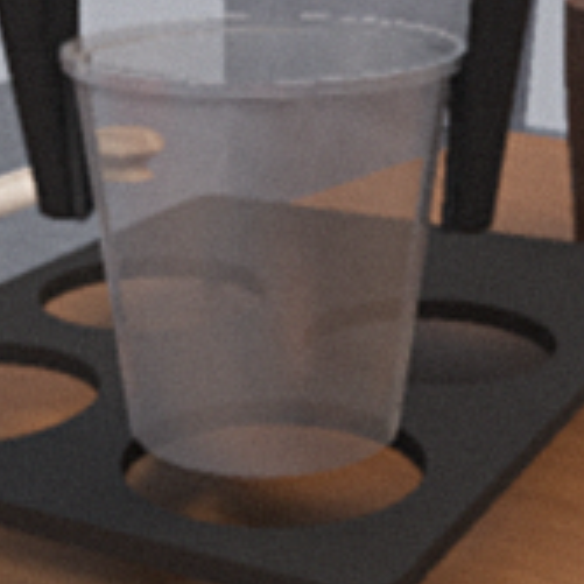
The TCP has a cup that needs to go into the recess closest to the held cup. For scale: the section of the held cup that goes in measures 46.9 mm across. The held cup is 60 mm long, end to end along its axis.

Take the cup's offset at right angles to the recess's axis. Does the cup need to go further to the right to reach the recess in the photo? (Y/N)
Y

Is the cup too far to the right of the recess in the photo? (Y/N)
N

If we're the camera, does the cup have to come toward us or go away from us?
toward us

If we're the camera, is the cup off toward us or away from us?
away from us

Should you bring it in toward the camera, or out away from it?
In toward the camera
